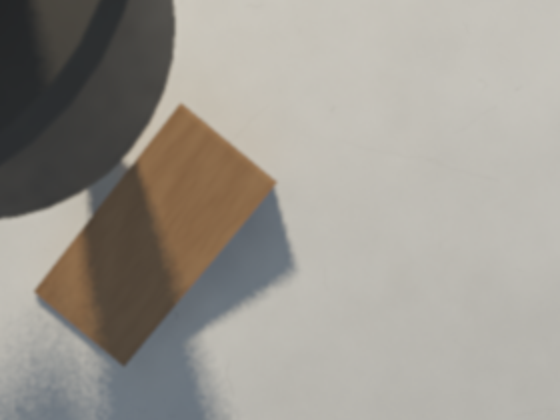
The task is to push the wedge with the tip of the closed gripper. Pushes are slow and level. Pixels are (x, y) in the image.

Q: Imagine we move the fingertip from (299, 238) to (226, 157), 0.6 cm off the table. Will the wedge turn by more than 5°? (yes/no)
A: yes
